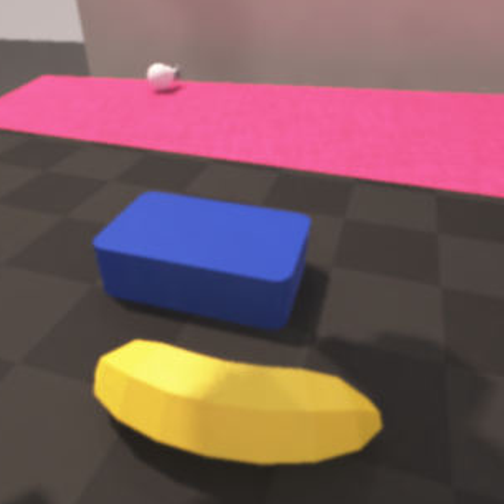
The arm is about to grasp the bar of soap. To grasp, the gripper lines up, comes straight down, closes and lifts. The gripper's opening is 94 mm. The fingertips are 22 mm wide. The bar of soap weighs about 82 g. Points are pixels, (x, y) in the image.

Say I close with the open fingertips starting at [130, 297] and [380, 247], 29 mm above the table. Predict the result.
The fingers miss it, and close on air.
